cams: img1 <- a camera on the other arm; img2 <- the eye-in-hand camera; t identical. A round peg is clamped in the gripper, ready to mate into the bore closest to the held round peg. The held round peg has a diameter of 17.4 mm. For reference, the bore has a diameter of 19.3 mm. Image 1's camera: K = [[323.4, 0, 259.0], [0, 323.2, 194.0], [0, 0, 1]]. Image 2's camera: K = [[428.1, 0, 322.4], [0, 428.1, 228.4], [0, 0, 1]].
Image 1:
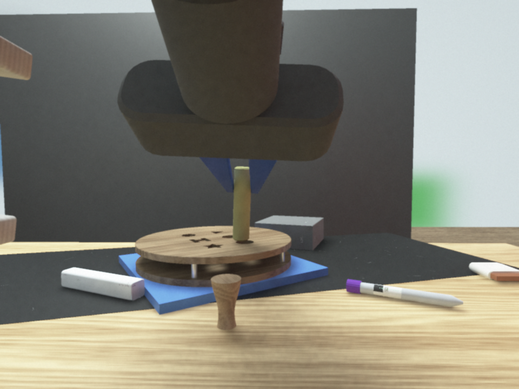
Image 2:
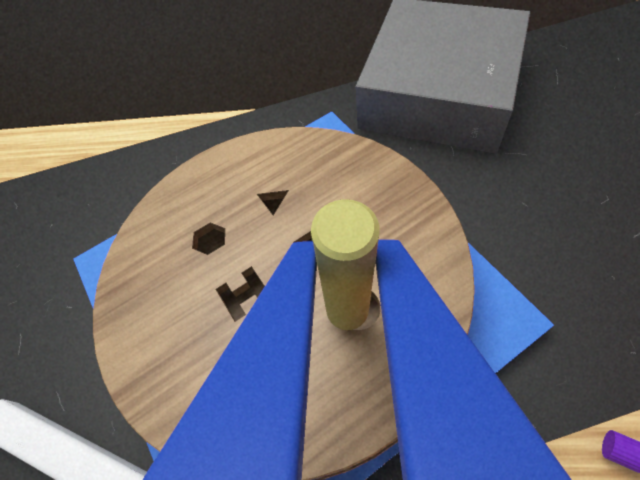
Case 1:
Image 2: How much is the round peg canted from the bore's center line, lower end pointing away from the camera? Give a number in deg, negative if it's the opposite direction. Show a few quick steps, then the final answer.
Lower end at (347, 309)
50 mm back along its center line: (346, 264)
If it were straight, that would be at (338, 252)
The difference has a component of 12.2 px toward the camera
At about 2.91 px/mm, that's 12.2 / 2.91 = 4.2 mm
Its top leans asin(4.2 / 50) = 5° that way, so its lower end points away from the camera
Final answer: 5
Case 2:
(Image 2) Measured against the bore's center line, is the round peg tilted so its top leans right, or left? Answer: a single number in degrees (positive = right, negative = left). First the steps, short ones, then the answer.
Lower end at (347, 309)
50 mm back along its center line: (346, 264)
If it were straight, that would be at (338, 252)
The difference has a component of 6.0 px right
At about 3.26 px/mm, that's 6.0 / 3.26 = 1.8 mm
Its top leans asin(1.8 / 50) = 2° that way, so its lower end points left
Final answer: 2
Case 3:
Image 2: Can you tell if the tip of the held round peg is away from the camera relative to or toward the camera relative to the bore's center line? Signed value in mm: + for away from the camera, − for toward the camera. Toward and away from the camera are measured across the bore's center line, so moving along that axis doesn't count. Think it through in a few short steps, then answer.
Image 2: lower end at (347, 309), bore at (357, 307)
Image 1: lower end at (240, 239), bore at (244, 242)
Let g be the gap along the axis, d the offset away from image 2's camera, and s the offset to the right in image 2
s ≈ -4.2 mm
In image 2 it looks -0.6 mm out along the axis: 0.35 g + 0.94 d + 0.03 s = -0.6
In image 1 it looks 2.8 mm out along the axis: 0.98 g + 0.2 d = 2.8
Solving: g = 3.2 mm, d = -1.7 mm
Final answer: -1.7
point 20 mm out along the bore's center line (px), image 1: (244, 223)
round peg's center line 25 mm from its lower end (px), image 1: (241, 216)
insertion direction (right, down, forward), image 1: [0.00, 1.00, 0.06]
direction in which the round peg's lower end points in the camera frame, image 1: [-0.04, 0.99, 0.14]
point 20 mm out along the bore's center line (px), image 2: (355, 288)
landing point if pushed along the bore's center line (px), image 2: (347, 312)
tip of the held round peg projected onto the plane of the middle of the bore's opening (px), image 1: (240, 242)
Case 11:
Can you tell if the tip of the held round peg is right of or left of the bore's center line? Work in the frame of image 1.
left
